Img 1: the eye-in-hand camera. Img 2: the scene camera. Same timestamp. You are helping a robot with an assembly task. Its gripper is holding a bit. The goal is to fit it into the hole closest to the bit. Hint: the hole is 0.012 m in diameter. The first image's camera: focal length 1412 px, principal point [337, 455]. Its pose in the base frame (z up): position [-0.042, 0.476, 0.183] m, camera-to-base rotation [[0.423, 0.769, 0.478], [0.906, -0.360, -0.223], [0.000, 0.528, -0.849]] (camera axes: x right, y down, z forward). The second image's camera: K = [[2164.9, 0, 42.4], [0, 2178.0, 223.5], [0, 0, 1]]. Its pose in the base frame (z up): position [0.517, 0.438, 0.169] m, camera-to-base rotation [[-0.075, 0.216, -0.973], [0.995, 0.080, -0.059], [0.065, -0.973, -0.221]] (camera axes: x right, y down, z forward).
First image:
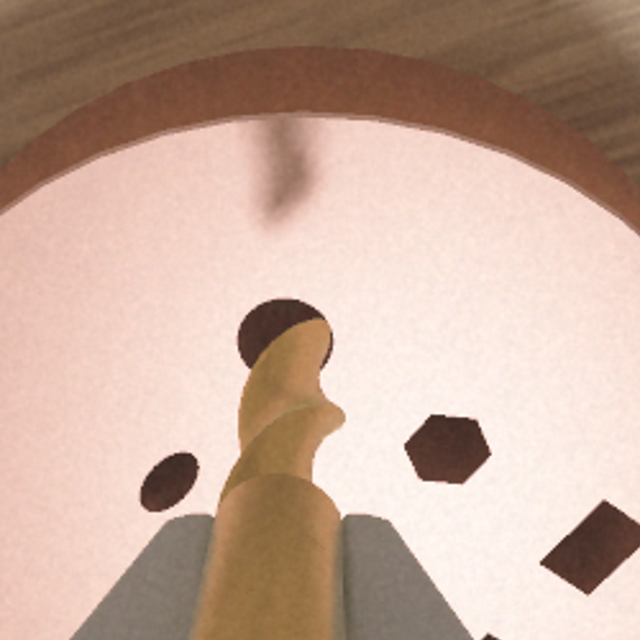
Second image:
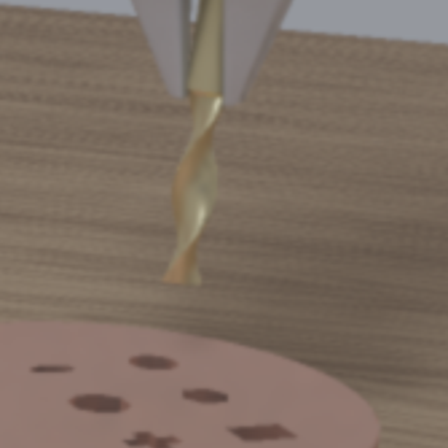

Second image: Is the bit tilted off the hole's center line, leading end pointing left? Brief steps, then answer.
Leading end at [181, 283]
50 mm back along its center line: [211, 70]
If it were straight, that would be at [199, 71]
The difference has a component of 12.9 px right
At about 4.34 px/mm, that's 12.9 / 4.34 = 3.0 mm
Its rear end leans asin(3.0 / 50) = 3° that way, so its leading end points left
So: Yes
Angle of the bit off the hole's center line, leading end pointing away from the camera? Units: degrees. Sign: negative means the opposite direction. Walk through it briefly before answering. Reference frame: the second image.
If it were straight, the bit would be seen about 76° from end-on
It's seen about 85° from end-on
Its rear end leans 85 - 76 = 9° away from the camera, so its leading end points towards the camera
So: -9
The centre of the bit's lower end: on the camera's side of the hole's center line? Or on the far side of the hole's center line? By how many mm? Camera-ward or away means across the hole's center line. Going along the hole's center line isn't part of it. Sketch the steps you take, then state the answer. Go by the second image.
The second image: leading end at [181, 283], hole at [153, 362]
The first image: leading end at [298, 358], hole at [285, 341]
Let g be the gap along the axis, d the offset away from the second image's camera, and s the offset to the right in the second image
s ≈ 5.1 mm
In the second image it looks 19.0 mm out along the axis: 0.96 g + 0.28 d = 19.0
In the first image it looks 1.7 mm out along the axis: 0.46 g - 0.77 d - 0.44 s = 1.7
Solving: g = 18.1 mm, d = 5.7 mm
So: 5.7 mm to the far side
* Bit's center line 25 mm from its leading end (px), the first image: [289, 442]
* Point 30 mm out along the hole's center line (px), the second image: [163, 237]
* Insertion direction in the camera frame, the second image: [-0.06, 0.97, 0.22]
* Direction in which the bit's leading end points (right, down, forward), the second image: [-0.13, 0.99, 0.07]
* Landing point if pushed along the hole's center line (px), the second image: [175, 357]
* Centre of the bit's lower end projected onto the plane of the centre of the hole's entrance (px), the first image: [302, 288]
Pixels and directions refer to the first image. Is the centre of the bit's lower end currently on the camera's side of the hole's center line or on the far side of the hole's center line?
Camera's side
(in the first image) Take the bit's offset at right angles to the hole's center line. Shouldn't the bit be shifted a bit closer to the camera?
No
